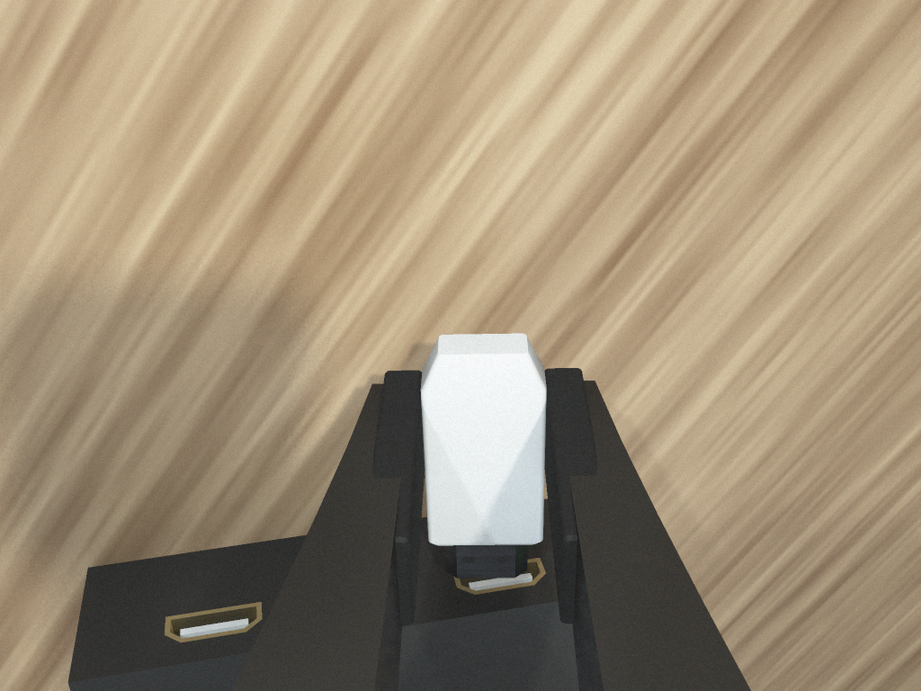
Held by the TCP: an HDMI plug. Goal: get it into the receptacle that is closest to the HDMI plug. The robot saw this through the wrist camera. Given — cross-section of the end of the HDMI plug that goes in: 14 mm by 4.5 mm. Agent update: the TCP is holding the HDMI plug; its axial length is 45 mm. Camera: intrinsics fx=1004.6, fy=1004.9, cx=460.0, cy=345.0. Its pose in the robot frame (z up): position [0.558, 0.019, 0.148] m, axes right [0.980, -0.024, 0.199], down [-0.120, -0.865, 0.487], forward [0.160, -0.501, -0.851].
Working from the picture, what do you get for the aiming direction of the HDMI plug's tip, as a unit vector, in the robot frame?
[0.00, -1.00, 0.00]
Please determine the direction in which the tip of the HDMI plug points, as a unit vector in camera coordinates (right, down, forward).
[0.02, 0.87, 0.50]
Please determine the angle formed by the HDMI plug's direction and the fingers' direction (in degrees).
90
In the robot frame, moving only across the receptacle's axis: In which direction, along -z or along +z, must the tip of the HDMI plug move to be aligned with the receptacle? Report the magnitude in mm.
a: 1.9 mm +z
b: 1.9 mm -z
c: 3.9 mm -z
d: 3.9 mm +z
b
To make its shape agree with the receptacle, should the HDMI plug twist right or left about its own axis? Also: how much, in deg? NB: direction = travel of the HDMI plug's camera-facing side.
12 degrees right
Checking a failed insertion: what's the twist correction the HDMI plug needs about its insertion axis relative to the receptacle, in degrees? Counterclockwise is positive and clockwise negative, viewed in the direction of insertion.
12°
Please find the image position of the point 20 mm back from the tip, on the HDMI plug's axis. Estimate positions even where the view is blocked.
(484, 476)
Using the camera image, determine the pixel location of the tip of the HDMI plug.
(486, 569)
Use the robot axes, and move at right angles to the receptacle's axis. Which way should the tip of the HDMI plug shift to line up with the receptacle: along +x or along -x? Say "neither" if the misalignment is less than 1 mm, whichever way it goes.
+x
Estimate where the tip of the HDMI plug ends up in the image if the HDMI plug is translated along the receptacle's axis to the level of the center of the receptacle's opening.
(486, 587)
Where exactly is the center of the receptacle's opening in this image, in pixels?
(500, 577)
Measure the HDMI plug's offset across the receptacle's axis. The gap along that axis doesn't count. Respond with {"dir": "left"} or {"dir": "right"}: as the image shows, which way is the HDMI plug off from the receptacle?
{"dir": "left"}
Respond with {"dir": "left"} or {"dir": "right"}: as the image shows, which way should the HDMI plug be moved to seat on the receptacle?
{"dir": "right"}
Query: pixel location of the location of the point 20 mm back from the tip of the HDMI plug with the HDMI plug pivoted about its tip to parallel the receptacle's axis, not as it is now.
(484, 476)
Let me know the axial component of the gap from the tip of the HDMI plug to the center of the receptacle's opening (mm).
4.0
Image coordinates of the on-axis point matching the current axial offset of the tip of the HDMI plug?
(500, 559)
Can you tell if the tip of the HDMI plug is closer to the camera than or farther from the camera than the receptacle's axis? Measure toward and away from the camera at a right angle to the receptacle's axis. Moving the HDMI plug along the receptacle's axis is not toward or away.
Closer
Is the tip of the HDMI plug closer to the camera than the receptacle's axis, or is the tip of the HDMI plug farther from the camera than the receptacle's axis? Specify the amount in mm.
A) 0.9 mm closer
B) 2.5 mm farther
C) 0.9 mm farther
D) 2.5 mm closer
D
